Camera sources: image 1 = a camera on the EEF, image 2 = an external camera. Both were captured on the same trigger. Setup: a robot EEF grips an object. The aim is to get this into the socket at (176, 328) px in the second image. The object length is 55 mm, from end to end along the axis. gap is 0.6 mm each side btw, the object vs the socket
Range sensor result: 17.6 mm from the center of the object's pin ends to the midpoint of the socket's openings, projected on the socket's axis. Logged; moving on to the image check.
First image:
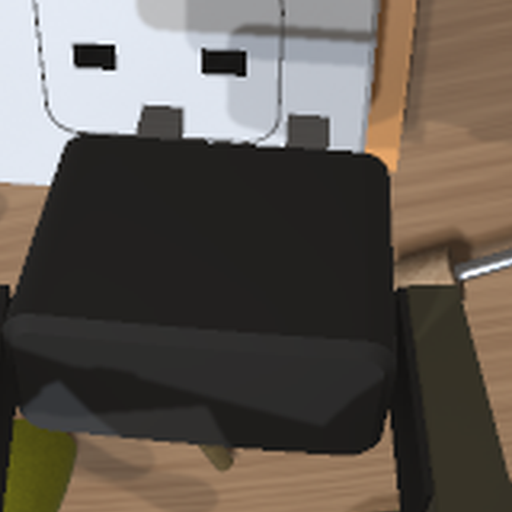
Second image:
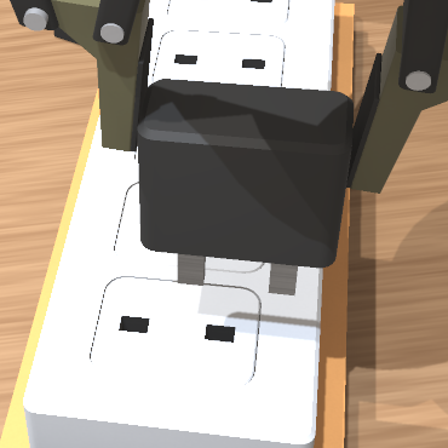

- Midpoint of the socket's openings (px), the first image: [158, 59]
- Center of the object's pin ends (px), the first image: [235, 119]
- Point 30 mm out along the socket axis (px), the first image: [129, 170]
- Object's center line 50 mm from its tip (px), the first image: [199, 369]
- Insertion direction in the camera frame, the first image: [0.12, -0.61, 0.78]
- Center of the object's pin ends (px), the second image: [236, 284]
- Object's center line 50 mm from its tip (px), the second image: [245, 127]
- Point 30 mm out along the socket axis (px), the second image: [177, 247]
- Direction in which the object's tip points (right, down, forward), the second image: [0.06, 0.72, 0.69]
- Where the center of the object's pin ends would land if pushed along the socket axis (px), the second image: [233, 331]
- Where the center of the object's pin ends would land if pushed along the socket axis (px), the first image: [244, 57]
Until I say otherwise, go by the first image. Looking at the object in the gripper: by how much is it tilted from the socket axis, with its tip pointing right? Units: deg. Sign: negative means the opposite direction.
0
